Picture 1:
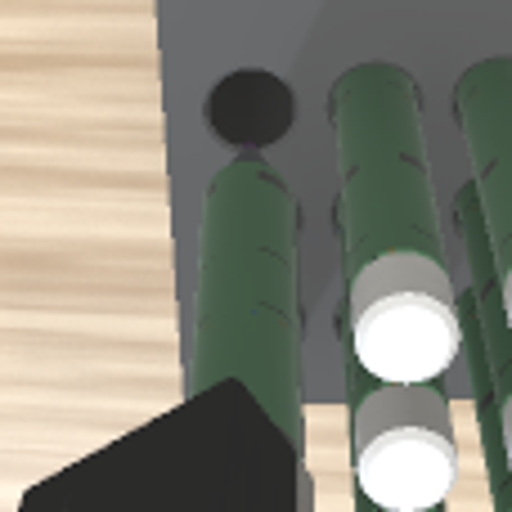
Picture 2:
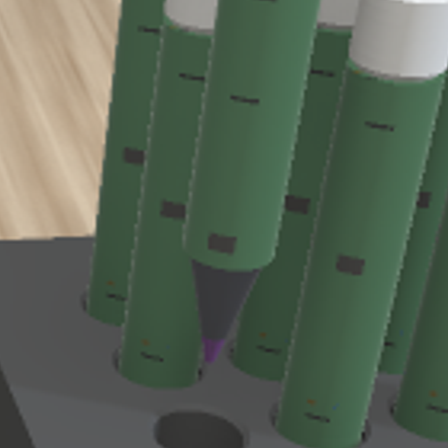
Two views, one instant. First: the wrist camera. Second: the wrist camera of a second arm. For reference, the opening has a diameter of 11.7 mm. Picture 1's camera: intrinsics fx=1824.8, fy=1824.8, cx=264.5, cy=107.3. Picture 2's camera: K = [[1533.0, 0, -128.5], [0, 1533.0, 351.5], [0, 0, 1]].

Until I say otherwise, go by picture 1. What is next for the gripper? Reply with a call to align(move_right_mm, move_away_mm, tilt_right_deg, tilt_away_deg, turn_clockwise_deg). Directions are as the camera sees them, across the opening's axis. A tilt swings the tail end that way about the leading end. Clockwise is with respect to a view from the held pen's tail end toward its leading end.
align(0.2, 0.2, 0, 0, 0)
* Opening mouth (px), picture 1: (251, 111)
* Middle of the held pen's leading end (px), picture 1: (249, 145)
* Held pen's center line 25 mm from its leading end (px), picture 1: (247, 238)
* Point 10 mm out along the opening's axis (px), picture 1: (251, 143)
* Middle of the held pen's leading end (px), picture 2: (209, 360)
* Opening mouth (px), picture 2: (198, 431)
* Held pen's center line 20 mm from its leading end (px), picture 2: (233, 217)
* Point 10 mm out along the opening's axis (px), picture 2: (209, 365)
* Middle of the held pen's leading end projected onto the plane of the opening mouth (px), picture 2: (197, 432)
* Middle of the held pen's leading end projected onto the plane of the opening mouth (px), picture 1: (249, 109)
